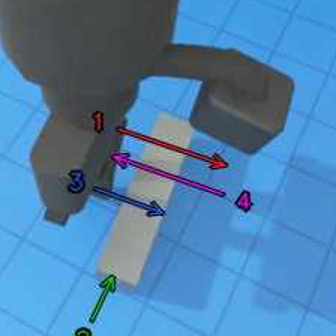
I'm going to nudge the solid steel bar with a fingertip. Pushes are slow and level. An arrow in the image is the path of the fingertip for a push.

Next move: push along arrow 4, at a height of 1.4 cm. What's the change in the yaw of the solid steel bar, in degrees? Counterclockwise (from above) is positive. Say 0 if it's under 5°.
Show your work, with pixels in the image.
The push goes from (223, 194) to (114, 157).
In the image, it goes mostly left.
The center of mass is at (147, 200).
The push's line passes above the center of mass.
Pushing left, above the center of mass, turns it counterclockwise.
Answer: 47
